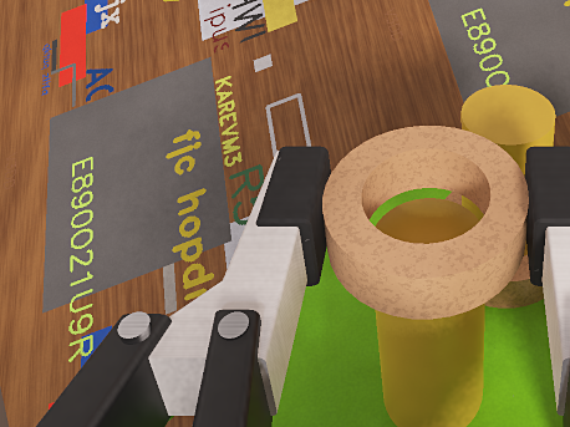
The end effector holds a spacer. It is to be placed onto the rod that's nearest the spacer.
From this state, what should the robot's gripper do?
Shift the spacer 3.8 mm farther from the camera. Then guide it straight on.
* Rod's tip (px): (428, 241)
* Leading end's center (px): (427, 233)
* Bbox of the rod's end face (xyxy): [369, 198, 486, 290]
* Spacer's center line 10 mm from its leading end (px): (426, 197)
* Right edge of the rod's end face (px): (485, 237)
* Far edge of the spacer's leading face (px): (424, 164)
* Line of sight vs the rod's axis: 41 degrees
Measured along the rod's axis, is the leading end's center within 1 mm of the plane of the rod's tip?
No
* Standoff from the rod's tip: 6.7 mm
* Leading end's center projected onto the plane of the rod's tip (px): (428, 255)
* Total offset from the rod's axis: 3.8 mm
